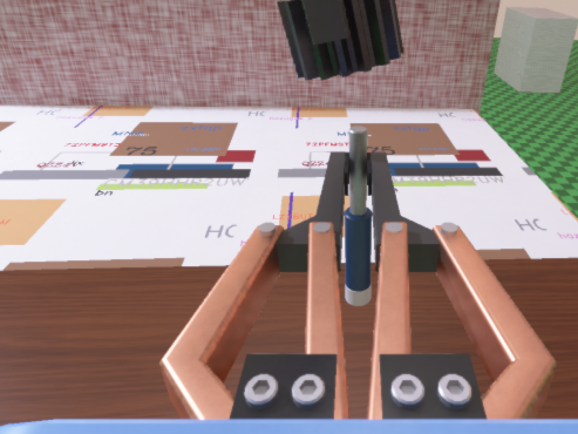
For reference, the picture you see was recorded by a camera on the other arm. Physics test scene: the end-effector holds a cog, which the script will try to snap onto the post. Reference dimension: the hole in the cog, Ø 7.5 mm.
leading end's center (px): (349, 63)
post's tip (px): (358, 128)
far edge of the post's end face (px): (358, 125)
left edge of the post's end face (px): (350, 128)
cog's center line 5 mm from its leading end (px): (346, 48)
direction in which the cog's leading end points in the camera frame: [0.21, 0.89, 0.41]
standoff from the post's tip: 26 mm
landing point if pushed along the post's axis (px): (350, 132)

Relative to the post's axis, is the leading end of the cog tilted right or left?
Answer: right

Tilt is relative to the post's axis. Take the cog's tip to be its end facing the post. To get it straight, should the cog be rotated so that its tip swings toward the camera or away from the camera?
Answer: Away from the camera

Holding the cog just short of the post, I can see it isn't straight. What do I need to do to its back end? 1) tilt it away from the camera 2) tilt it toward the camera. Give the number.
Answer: 2

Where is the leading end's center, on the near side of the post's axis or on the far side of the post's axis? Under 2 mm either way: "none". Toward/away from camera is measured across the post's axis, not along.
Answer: near side

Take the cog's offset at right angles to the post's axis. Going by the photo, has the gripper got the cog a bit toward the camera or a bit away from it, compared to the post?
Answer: A bit toward the camera, 4 mm.
